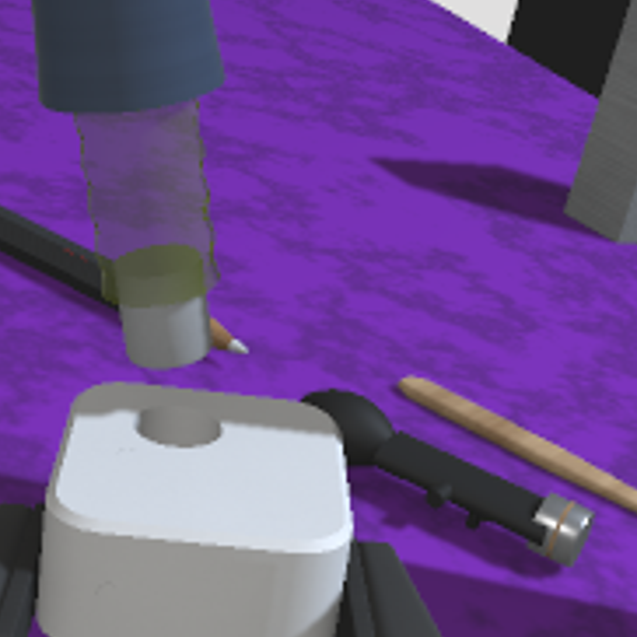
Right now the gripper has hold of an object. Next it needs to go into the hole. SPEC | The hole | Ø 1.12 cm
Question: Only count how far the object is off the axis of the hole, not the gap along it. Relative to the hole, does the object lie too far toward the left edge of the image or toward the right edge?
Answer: It lies too far toward the left edge.

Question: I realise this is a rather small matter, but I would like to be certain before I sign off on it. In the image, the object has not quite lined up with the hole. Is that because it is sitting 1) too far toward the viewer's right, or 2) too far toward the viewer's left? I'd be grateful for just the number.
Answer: 2

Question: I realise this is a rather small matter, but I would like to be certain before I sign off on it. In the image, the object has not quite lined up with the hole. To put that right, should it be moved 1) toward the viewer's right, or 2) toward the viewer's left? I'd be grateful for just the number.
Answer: 1

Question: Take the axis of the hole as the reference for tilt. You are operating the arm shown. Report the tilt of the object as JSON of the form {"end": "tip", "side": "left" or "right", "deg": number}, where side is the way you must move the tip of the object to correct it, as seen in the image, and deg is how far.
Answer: {"end": "tip", "side": "left", "deg": 13}

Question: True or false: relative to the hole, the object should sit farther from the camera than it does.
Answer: False
